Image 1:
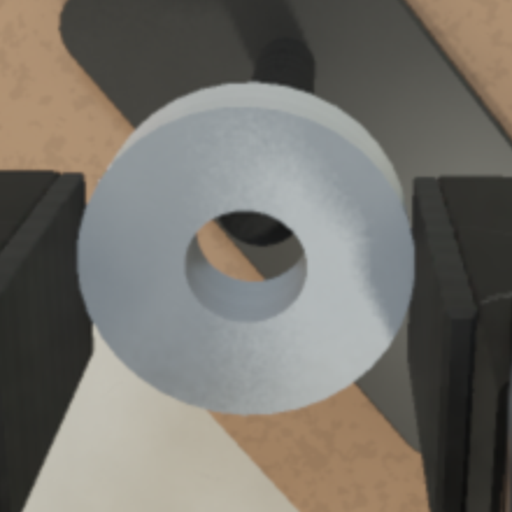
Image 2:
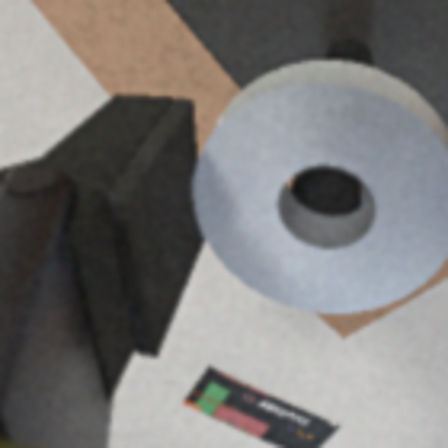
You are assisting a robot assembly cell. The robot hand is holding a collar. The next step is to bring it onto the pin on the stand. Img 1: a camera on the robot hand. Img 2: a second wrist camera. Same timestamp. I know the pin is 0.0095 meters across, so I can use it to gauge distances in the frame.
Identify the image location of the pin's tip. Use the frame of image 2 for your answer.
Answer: (325, 196)
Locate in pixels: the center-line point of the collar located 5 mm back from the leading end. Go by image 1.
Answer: (248, 253)
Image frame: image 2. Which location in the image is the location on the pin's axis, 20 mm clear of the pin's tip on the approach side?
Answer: (309, 289)
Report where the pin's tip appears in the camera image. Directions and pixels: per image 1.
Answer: (261, 204)
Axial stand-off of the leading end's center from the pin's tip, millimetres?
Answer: 0.1 mm
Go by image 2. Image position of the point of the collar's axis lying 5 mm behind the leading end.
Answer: (328, 197)
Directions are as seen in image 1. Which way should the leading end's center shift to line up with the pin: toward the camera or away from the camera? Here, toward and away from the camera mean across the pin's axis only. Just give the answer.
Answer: toward
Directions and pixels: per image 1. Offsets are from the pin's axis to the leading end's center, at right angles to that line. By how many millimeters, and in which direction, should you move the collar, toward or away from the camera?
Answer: 3.0 mm toward the camera
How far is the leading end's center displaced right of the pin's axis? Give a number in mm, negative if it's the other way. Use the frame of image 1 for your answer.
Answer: -0.3
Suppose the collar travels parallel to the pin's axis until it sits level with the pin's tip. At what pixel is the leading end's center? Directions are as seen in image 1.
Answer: (253, 229)
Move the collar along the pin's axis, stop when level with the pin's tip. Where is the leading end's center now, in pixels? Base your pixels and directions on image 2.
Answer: (331, 177)
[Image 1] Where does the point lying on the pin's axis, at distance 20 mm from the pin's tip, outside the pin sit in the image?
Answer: (242, 309)
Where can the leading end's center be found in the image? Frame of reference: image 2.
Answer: (331, 177)
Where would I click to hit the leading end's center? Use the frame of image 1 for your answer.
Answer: (252, 230)
